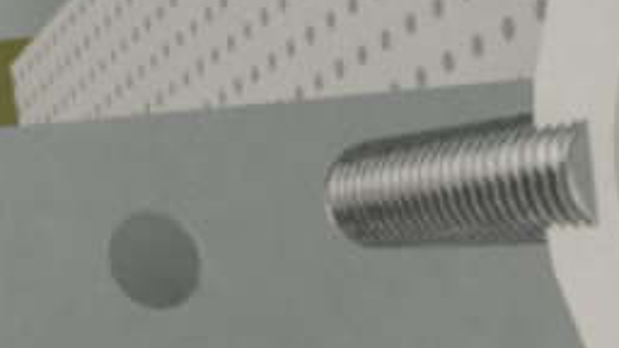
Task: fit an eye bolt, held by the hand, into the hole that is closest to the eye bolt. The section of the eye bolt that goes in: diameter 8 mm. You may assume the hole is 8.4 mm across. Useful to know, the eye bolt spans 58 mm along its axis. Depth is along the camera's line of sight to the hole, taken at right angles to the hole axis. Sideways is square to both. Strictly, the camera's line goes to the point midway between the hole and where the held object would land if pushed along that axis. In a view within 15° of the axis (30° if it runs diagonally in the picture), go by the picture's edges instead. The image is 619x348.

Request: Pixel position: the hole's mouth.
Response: x=157, y=258

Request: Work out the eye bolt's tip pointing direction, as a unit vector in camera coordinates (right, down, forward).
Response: [-0.20, 0.04, 0.98]

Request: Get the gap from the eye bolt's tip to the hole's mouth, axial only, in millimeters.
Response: 19.7 mm

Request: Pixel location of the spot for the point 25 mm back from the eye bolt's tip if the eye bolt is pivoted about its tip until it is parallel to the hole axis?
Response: x=561, y=97

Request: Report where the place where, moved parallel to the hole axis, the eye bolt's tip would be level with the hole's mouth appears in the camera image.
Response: x=268, y=249

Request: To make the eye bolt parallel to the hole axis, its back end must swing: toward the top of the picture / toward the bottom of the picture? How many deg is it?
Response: Up, 10°

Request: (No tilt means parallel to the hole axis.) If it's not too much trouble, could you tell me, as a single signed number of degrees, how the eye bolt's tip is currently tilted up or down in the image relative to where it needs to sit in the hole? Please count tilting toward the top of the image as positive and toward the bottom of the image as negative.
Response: +10°

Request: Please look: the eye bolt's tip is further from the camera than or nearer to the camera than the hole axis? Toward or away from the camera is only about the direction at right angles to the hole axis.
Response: Further

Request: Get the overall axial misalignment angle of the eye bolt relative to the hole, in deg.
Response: 10°
